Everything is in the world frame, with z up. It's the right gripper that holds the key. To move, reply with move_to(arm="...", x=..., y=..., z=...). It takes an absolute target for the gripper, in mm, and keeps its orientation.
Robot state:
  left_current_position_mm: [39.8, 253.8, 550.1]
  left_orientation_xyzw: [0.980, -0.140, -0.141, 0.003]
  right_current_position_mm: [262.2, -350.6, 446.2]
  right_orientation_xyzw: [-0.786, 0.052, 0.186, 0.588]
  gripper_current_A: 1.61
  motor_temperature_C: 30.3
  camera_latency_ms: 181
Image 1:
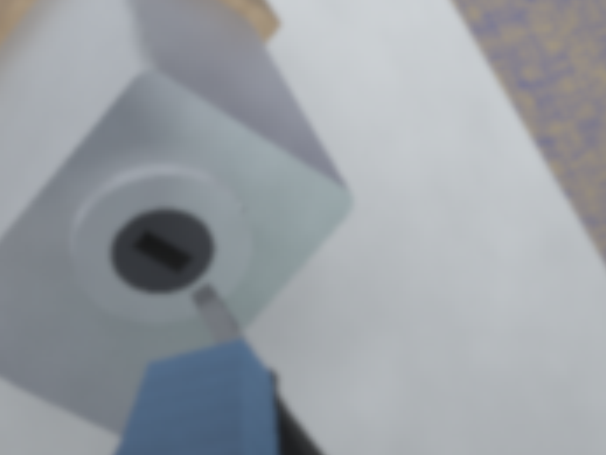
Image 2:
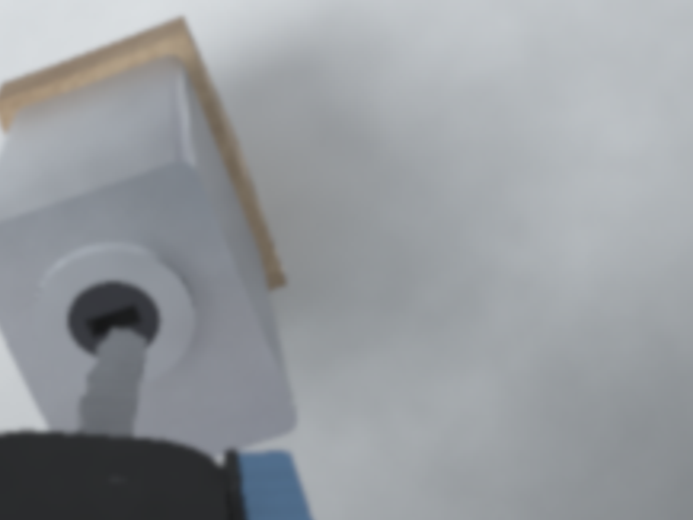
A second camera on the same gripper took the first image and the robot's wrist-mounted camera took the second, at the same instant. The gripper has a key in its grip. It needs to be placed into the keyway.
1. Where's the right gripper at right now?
[262.2, -350.6, 446.2]

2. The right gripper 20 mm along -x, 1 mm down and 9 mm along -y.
move_to(arm="right", x=242.2, y=-359.6, z=445.2)
